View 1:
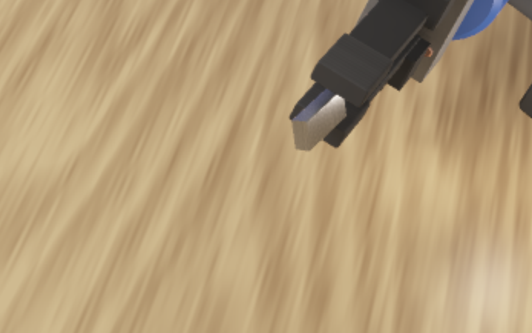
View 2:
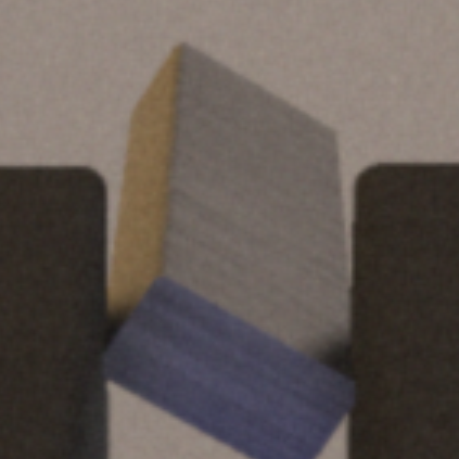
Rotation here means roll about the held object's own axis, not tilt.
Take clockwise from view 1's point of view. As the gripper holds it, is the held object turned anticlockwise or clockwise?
anticlockwise

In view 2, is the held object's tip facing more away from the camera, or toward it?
away

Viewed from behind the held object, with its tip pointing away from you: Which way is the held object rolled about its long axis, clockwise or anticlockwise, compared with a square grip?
clockwise

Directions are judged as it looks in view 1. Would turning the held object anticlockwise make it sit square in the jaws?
no

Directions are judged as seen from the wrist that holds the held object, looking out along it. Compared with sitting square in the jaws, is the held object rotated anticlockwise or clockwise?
clockwise
